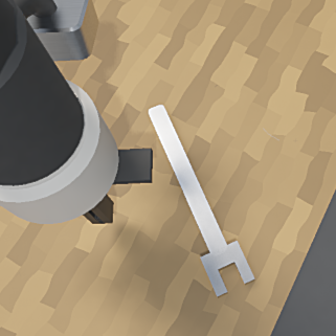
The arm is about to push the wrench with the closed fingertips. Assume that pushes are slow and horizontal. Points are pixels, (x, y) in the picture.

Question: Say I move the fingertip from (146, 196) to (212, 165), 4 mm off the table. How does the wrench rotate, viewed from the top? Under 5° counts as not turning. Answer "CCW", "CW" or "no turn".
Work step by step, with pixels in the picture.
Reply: In the picture, it goes mostly right.
The center of mass is at (197, 200).
The push's line passes above the center of mass.
Pushing right, above the center of mass, turns it clockwise.
Answer: CW
